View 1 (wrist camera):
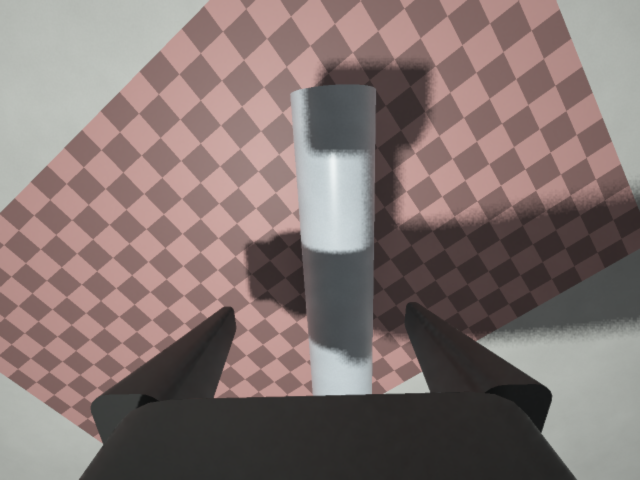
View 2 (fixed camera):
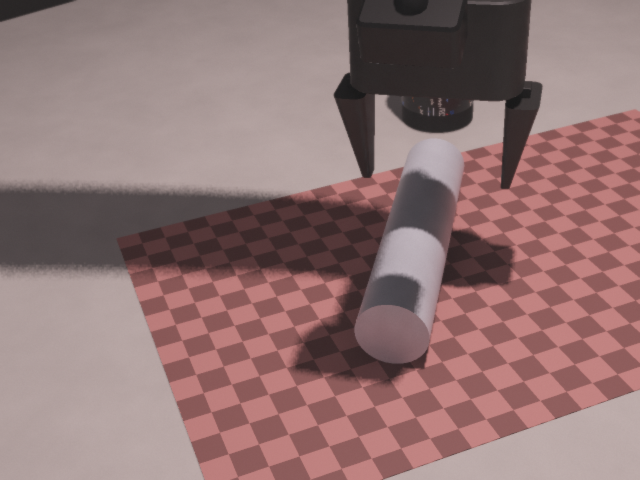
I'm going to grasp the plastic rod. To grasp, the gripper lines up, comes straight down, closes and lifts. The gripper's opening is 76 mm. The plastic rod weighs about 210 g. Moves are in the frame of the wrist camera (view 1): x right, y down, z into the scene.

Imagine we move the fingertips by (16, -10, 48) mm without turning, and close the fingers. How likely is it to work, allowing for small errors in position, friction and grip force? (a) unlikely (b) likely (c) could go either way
b

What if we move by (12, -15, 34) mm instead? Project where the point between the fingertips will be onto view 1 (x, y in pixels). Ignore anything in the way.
(342, 273)

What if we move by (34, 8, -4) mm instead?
(399, 338)
